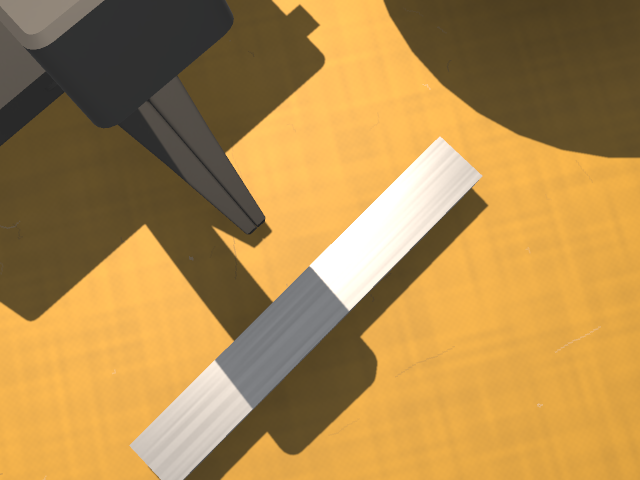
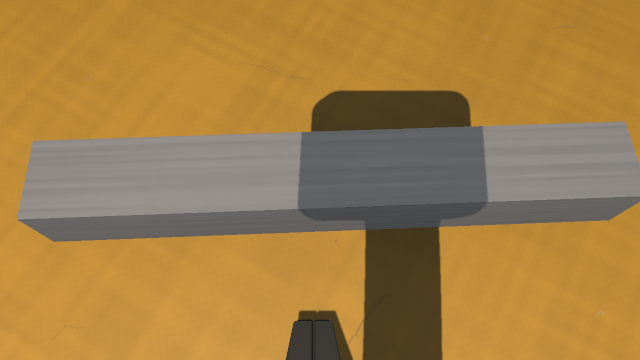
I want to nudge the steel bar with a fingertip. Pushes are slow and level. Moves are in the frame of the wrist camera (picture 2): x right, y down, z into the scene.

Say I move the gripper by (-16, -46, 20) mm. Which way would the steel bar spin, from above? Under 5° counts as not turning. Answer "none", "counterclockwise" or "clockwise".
clockwise

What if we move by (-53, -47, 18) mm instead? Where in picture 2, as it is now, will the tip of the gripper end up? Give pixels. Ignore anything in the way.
(108, 123)

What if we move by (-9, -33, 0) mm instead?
(270, 181)

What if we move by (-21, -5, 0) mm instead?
(217, 304)

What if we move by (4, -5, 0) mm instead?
(330, 304)
